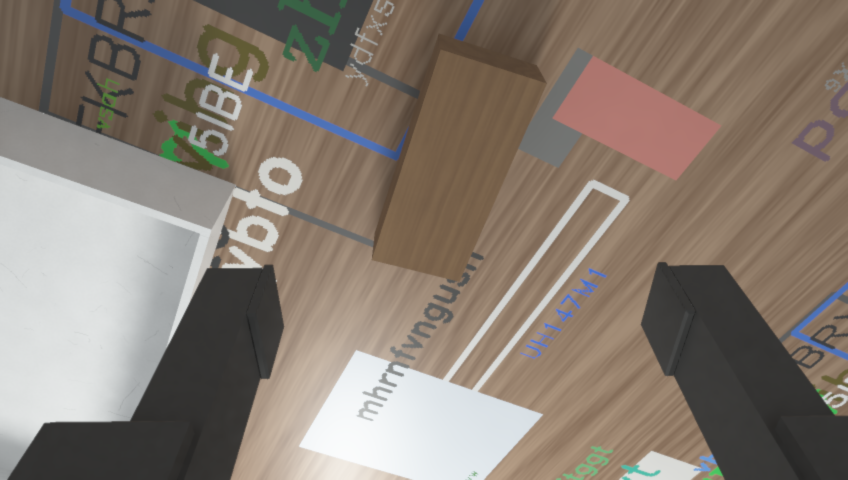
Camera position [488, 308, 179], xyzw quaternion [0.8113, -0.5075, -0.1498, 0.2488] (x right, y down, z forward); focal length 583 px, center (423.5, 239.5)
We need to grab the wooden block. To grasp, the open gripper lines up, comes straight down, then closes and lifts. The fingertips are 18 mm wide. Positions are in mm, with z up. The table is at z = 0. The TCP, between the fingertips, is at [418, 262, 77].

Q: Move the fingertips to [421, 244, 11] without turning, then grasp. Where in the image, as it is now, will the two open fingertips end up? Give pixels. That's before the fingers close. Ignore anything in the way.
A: [376, 177] and [631, 176]

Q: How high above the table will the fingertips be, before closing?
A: 11 mm

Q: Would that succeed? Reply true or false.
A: true
